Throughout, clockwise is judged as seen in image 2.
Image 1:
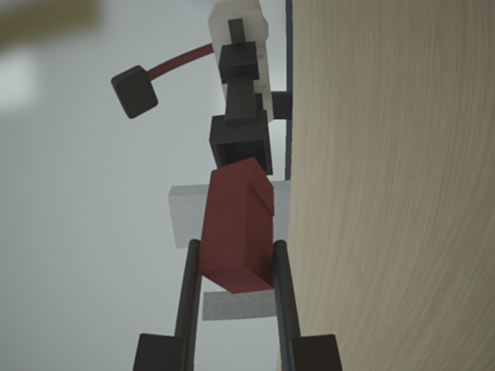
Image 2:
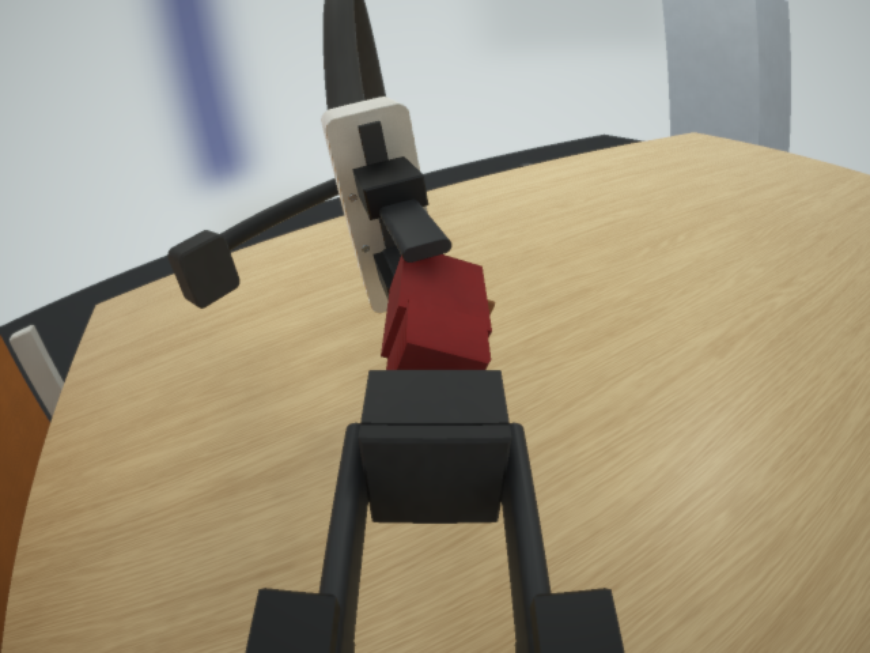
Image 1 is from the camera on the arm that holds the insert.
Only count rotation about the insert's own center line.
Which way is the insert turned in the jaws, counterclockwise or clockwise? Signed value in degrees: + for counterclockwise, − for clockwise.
-27.9

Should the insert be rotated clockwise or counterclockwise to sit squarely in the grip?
counterclockwise
